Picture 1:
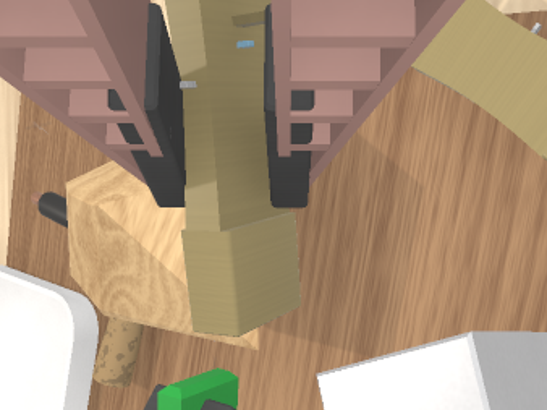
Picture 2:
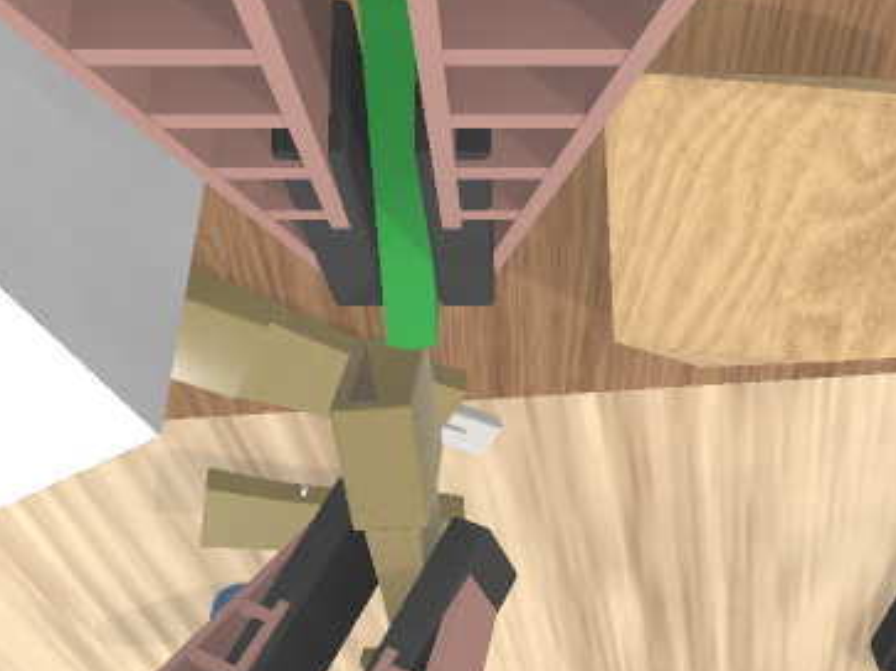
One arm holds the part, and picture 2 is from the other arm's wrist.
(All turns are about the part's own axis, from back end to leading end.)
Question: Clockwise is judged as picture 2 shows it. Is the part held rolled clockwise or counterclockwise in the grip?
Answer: counterclockwise
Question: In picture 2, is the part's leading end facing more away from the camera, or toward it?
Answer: toward
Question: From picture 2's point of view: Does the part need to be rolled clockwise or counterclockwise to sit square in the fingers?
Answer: clockwise
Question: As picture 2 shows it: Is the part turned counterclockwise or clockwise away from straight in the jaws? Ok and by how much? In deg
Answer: 31 deg counterclockwise
